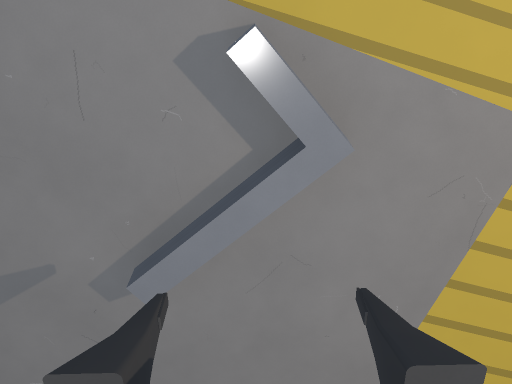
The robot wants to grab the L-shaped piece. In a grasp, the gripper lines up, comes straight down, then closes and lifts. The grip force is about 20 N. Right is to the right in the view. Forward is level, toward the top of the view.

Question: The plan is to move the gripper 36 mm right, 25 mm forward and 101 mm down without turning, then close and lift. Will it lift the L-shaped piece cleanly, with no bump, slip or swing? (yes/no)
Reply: yes

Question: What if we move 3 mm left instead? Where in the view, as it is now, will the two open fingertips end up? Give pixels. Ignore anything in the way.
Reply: [161, 298] and [349, 293]

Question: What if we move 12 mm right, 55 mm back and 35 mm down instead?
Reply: [212, 341] and [355, 338]

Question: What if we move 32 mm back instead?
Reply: [174, 358] and [348, 354]

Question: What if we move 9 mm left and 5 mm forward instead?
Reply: [142, 287] and [332, 283]
